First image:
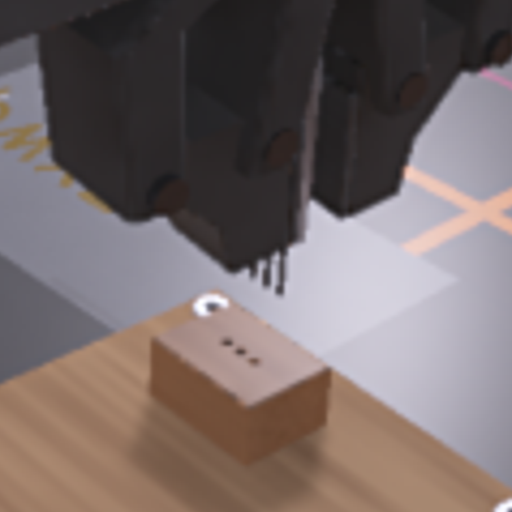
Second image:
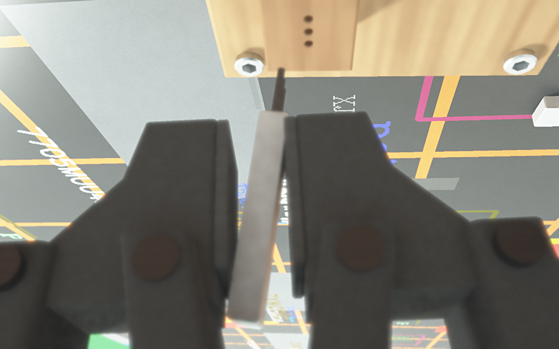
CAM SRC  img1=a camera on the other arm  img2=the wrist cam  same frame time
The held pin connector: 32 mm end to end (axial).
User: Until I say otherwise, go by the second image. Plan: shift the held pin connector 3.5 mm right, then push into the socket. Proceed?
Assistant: No. Tilt the held pin connector's back end 5° right and 5° toward the camera, pivoting on its tip. Then make that move, and guide it straight in.
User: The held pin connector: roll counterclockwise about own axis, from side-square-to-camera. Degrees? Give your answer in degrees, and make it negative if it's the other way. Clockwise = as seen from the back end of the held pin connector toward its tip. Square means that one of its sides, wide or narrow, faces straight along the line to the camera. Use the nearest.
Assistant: 6
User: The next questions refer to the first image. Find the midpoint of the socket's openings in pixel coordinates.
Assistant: (240, 351)
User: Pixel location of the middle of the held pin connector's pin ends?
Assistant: (266, 286)
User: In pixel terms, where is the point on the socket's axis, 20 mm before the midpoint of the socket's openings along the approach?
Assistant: (249, 214)
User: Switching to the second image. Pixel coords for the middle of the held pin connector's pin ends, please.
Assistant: (282, 79)
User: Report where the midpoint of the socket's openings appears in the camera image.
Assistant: (308, 32)
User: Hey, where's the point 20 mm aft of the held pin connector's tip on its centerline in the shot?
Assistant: (261, 220)
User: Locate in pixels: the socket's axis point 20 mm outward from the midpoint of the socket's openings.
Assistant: (307, 155)
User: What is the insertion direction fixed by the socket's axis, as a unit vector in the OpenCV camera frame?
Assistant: [0.04, -0.90, 0.44]
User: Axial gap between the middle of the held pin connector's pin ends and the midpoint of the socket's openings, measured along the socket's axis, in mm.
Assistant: 8.3 mm
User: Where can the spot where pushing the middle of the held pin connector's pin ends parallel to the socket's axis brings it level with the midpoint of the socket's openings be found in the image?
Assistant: (284, 32)
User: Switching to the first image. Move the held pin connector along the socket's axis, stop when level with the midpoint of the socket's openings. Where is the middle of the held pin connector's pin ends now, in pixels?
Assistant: (262, 341)
